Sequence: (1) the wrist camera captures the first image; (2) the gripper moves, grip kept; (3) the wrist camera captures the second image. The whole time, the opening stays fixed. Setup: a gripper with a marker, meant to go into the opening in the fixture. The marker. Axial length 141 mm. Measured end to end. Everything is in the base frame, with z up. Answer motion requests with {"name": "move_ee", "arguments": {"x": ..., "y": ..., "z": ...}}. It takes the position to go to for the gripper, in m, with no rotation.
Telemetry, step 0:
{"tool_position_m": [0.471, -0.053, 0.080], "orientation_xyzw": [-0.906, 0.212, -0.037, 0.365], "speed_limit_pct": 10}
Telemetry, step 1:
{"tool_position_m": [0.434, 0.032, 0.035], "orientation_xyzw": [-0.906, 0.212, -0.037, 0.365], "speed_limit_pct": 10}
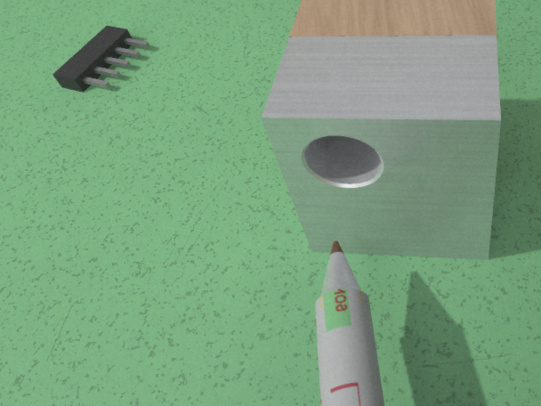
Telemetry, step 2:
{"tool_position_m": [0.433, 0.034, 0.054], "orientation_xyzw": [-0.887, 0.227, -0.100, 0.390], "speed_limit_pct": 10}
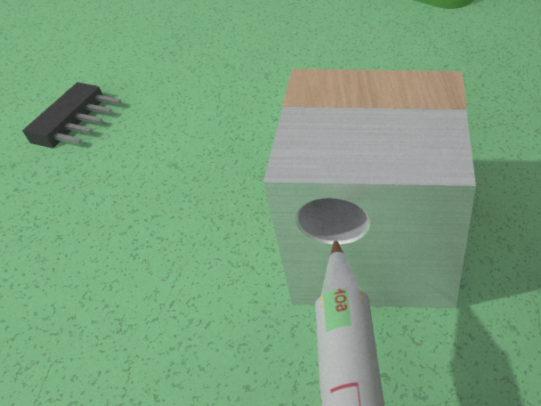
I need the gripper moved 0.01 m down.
{"name": "move_ee", "arguments": {"x": 0.433, "y": 0.034, "z": 0.044}}
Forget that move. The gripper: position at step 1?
[0.434, 0.032, 0.035]
